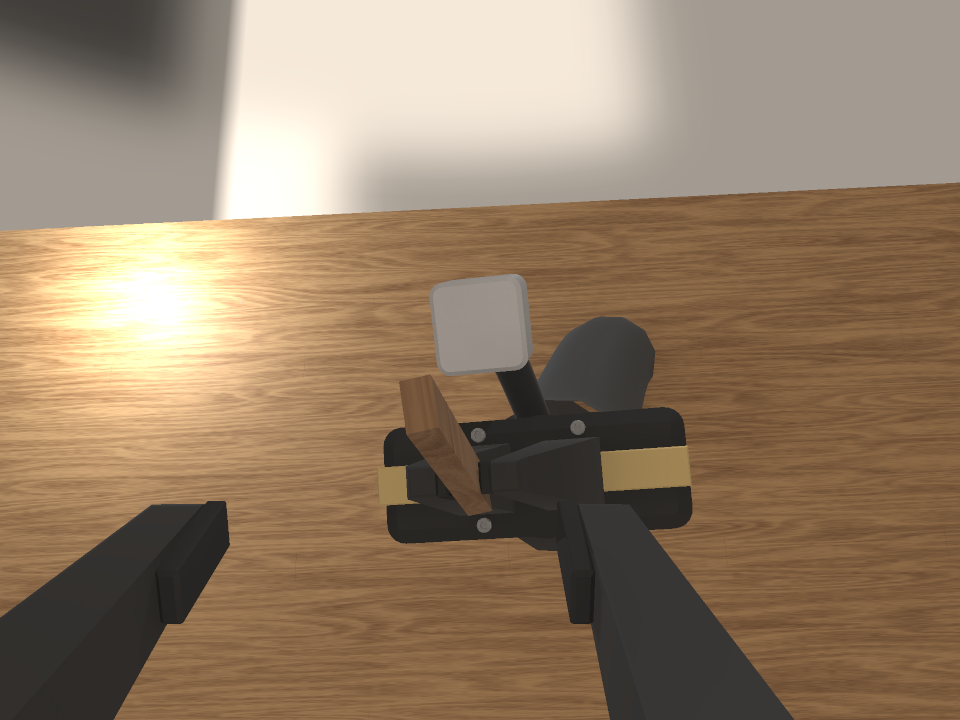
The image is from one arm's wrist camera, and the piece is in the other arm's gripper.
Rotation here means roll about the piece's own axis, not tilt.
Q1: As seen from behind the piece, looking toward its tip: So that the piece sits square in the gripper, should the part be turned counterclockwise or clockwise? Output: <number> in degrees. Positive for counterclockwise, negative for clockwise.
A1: 9
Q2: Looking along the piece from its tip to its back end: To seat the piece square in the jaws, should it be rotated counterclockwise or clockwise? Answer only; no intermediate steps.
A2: clockwise
